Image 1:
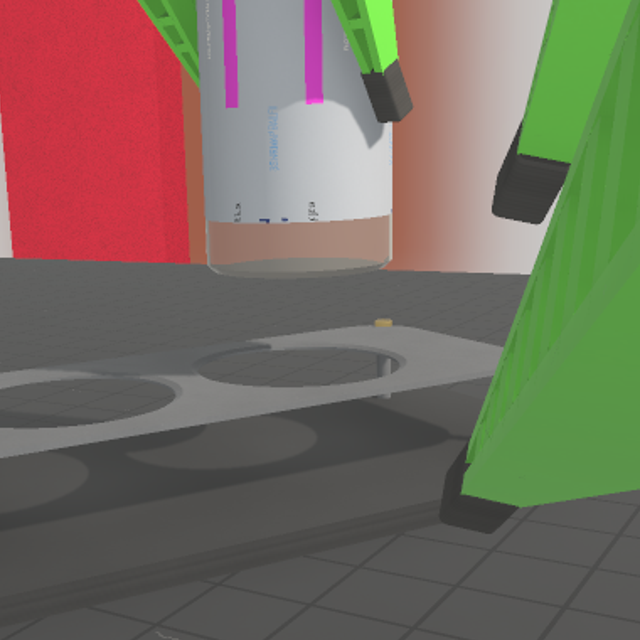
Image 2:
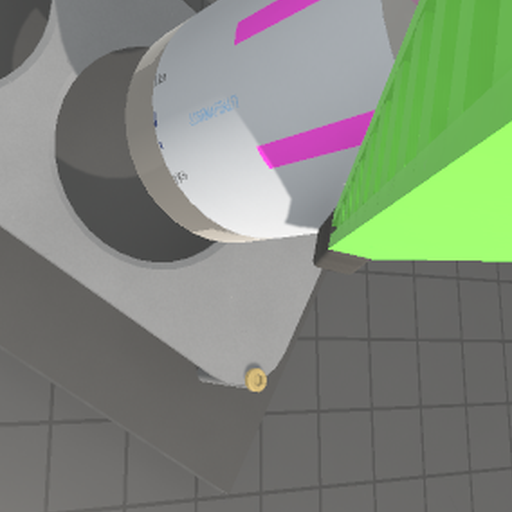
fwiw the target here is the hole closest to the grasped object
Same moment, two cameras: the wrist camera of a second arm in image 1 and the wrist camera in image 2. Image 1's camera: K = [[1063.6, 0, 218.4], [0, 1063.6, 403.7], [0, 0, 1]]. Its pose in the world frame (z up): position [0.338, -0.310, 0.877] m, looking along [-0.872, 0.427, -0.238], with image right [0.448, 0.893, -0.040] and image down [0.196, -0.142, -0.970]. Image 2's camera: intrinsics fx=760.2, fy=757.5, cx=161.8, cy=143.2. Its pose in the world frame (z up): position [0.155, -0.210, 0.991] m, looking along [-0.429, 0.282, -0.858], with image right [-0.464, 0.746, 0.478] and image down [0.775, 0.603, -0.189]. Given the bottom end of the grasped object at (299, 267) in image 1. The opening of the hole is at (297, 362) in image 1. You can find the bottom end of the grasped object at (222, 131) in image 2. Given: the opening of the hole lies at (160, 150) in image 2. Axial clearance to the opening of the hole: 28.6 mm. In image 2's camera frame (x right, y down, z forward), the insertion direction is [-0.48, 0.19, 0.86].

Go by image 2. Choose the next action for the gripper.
It's lined up and straight, so guide it straight in.
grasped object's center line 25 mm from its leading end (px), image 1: (297, 181)
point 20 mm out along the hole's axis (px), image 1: (296, 296)
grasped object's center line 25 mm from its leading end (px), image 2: (286, 108)
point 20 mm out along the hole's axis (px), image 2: (197, 136)
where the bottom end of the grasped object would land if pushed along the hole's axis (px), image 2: (166, 152)
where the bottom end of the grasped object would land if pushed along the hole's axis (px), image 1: (301, 361)
